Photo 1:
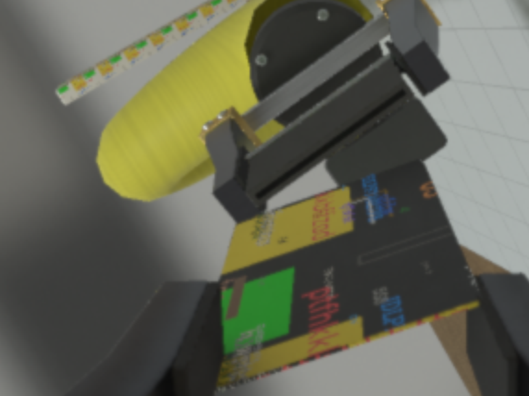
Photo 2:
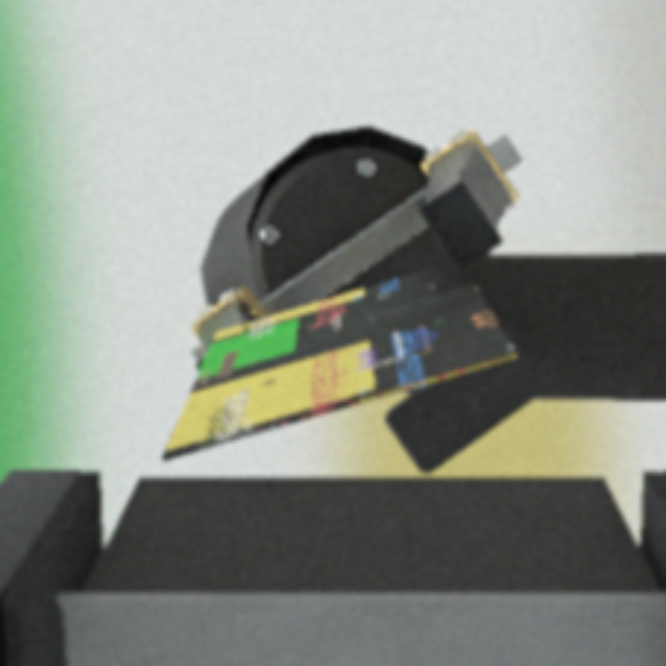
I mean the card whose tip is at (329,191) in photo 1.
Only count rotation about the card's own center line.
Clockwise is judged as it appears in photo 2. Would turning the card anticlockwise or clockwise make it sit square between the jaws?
anticlockwise

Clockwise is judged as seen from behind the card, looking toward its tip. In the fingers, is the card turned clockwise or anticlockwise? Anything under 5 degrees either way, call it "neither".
anticlockwise

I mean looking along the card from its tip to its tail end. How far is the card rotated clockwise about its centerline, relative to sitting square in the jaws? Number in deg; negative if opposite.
18

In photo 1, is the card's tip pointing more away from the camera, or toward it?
away
